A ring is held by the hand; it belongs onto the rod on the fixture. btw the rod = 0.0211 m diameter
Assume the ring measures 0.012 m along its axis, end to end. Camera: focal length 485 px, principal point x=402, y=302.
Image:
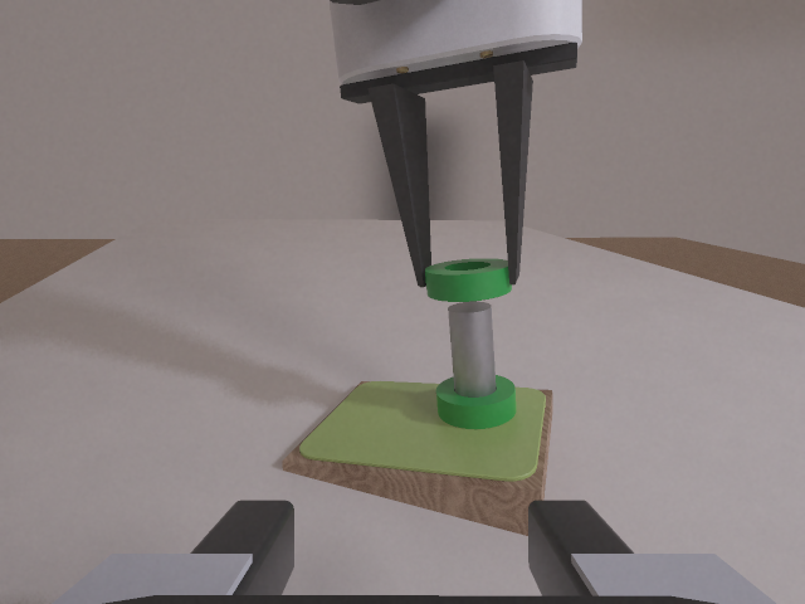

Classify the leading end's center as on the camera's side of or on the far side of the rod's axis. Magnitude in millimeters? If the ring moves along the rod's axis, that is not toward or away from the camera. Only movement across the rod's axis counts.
Can't tell exactly from this view: somewhere between 8.0 mm to the camera's side and 3.0 mm to the far side. I'd look again from closer, or from another side.
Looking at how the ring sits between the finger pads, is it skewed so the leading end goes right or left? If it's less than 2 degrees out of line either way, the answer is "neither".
neither
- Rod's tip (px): x=469, y=307
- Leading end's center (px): x=469, y=291
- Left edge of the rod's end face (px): x=447, y=308
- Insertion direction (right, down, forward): [0.10, 0.97, 0.24]
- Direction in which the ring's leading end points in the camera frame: [0.10, 0.97, 0.24]
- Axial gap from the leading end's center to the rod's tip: 9.0 mm
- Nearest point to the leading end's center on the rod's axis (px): x=468, y=289
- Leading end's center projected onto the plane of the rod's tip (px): x=470, y=309
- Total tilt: 0 degrees
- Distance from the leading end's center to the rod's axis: 4.9 mm
